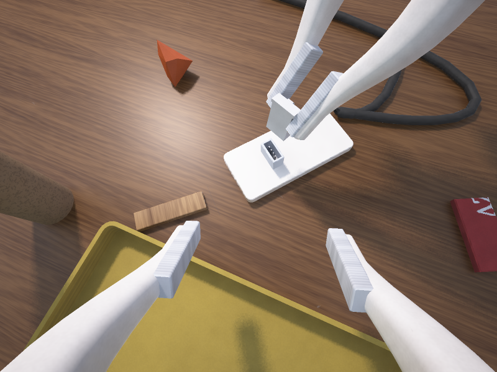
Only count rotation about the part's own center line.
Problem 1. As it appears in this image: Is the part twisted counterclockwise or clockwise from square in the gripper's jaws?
counterclockwise
